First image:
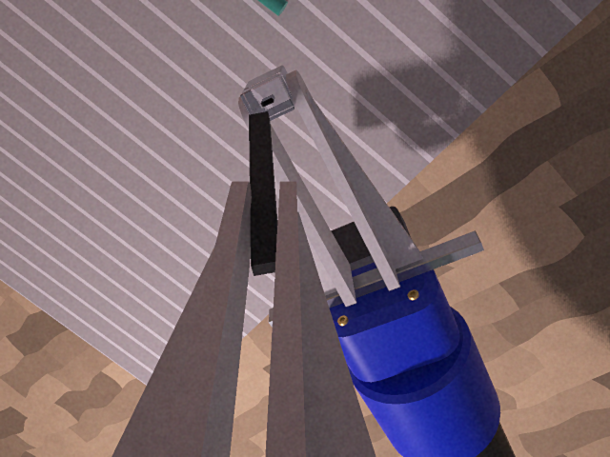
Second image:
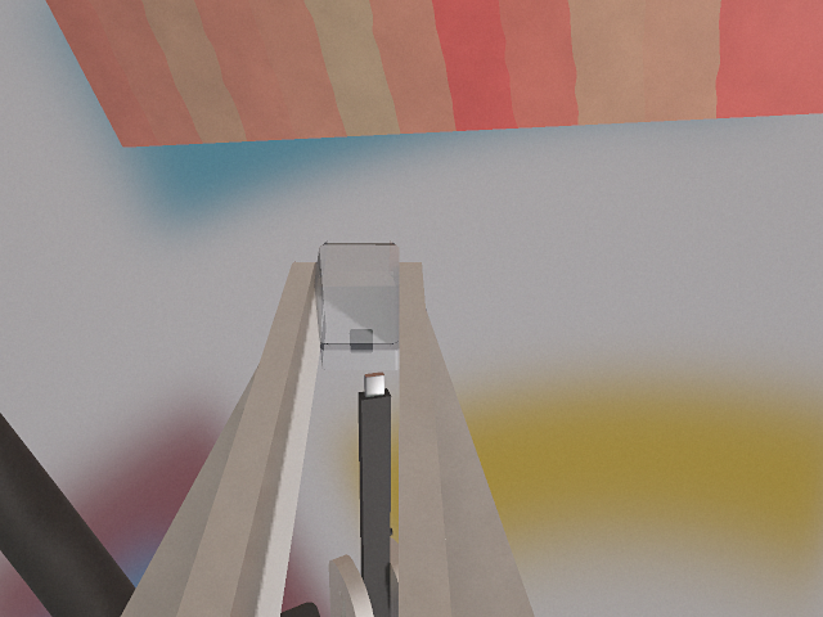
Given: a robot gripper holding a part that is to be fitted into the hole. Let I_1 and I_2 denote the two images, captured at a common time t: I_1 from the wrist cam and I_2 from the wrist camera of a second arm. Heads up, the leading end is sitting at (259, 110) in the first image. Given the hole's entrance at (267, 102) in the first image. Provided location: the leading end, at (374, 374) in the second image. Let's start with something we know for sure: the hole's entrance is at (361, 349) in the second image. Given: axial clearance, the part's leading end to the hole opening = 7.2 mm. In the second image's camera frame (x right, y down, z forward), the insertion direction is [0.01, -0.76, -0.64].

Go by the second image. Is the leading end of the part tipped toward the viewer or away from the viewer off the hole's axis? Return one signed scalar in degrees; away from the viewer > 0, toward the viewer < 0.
+14
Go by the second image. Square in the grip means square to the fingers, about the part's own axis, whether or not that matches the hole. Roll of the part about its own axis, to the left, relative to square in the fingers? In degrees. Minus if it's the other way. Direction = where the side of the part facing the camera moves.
+9
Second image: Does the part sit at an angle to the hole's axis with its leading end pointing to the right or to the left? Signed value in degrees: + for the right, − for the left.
+1
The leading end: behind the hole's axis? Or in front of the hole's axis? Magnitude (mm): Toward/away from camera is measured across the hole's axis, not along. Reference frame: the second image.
In front, 0.2 mm
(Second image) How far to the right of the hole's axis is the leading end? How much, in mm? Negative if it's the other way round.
+2.5
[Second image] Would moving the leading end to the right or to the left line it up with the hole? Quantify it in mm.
Left, 2.5 mm
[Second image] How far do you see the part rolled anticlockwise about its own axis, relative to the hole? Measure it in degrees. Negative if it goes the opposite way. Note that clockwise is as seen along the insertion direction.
-16
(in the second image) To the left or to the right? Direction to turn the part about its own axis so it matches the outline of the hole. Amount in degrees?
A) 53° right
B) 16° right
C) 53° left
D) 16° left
D
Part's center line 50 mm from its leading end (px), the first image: (262, 194)
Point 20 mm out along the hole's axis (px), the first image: (261, 117)
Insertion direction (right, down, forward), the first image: [0.03, -0.44, 0.90]
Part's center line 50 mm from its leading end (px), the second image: (375, 551)
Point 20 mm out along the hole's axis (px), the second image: (364, 414)
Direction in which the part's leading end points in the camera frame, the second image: [0.01, -0.90, -0.44]
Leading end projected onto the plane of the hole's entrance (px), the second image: (373, 350)
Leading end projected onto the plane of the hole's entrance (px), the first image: (261, 105)
